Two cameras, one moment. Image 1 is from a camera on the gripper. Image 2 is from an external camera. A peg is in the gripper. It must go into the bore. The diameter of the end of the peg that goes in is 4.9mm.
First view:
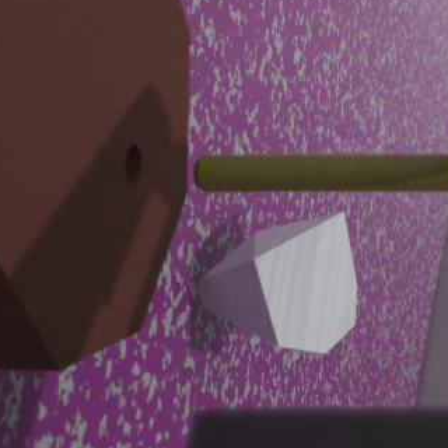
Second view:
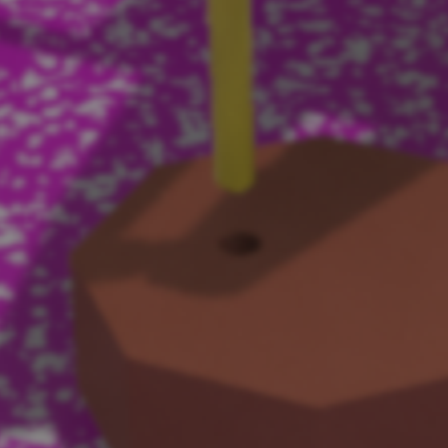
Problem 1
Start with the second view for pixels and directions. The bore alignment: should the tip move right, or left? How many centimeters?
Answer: 0.05 cm right
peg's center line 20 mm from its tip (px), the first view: (352, 172)
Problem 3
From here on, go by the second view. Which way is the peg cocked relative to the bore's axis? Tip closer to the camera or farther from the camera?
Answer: farther
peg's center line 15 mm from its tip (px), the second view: (231, 78)
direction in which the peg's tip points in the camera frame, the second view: [-0.01, 0.84, 0.54]
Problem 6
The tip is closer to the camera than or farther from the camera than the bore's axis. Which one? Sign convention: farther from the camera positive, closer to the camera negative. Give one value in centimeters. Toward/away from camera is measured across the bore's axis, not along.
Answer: 0.07
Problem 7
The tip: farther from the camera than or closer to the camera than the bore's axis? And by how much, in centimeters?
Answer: 0.07 cm farther
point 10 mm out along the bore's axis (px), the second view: (239, 174)
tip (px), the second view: (235, 184)
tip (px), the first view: (197, 173)
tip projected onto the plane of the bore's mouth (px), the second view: (235, 240)
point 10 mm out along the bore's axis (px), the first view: (210, 167)
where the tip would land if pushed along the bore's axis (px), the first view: (134, 171)
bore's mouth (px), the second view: (240, 244)
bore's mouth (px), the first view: (133, 164)
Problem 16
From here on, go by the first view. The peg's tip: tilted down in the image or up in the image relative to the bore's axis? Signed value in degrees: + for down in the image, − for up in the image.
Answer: 2
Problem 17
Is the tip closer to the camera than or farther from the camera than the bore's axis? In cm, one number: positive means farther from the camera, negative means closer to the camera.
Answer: 0.03
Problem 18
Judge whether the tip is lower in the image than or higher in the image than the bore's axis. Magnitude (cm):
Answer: 0.09 cm lower
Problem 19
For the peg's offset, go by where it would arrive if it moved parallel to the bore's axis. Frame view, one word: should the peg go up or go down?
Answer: up
